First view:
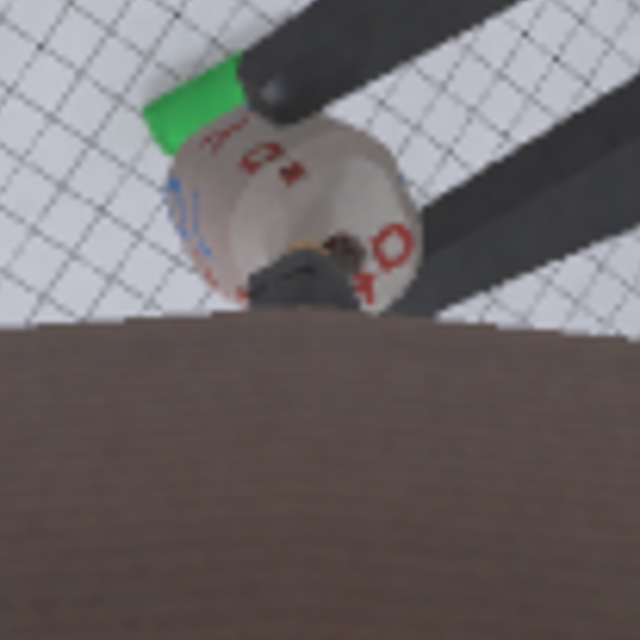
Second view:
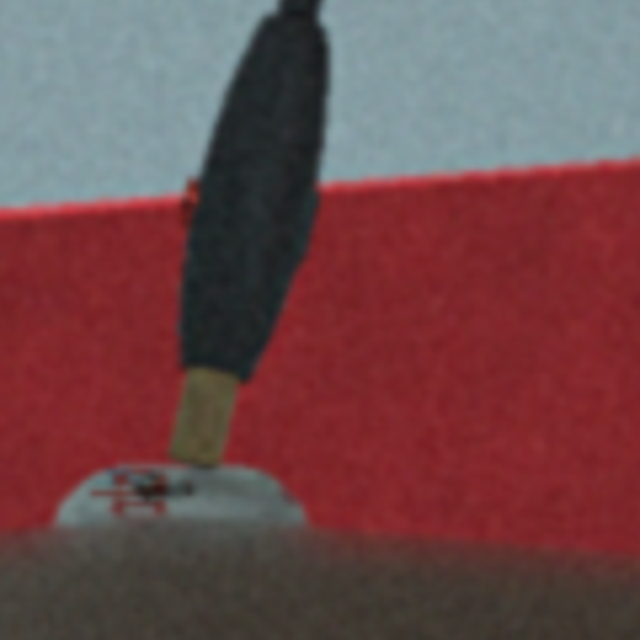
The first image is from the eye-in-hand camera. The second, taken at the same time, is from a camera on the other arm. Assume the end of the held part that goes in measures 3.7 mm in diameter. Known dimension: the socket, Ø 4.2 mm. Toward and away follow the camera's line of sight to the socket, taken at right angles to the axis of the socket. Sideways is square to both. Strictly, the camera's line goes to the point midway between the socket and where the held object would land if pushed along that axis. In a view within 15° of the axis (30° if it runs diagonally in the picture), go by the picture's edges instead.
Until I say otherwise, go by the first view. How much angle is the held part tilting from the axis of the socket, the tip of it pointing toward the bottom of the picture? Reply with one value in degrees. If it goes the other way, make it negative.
-12
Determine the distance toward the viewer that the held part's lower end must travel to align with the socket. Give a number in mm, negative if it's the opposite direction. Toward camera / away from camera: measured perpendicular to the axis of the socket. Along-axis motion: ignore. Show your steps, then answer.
The first view: tip at (305,260), socket at (342,257)
The second view: tip at (193,463), socket at (163,489)
Let g be the gap along the axis, d the offset away from the first view's camera, and s the offset downward in the first view
s ≈ 1.8 mm
In the first view it looks -2.5 mm out along the axis: 0.52 g + 0.85 d - 0.01 s = -2.5
In the second view it looks 1.8 mm out along the axis: 0.95 g - 0.15 d + 0.26 s = 1.8
Solving: g = 0.9 mm, d = -3.4 mm
Answer: -3.4
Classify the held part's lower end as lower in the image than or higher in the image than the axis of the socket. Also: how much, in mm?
1.8 mm lower
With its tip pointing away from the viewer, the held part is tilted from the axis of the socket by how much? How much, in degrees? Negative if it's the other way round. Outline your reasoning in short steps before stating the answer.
Tip at (305,260)
10 mm back along its center line: (304,293)
If it were straight, that would be at (362,295)
The difference has a component of 43.6 px toward the viewer
At about 11.19 px/mm, that's 43.6 / 11.19 = 3.9 mm
Its rear end leans asin(3.9 / 10) = 23° that way, so its tip points away from the viewer
Answer: 23
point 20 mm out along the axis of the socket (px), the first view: (465,330)
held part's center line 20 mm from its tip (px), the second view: (256,191)
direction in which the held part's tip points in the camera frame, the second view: [-0.23, 0.96, -0.18]
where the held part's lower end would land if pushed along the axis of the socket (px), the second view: (193,475)
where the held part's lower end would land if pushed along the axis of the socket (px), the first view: (300,257)
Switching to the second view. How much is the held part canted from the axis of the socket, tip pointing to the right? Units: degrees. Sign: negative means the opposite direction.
-13
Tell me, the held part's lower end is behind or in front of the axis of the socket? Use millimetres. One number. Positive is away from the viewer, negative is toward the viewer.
3.3
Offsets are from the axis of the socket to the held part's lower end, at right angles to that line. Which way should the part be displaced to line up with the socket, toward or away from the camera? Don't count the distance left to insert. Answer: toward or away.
toward
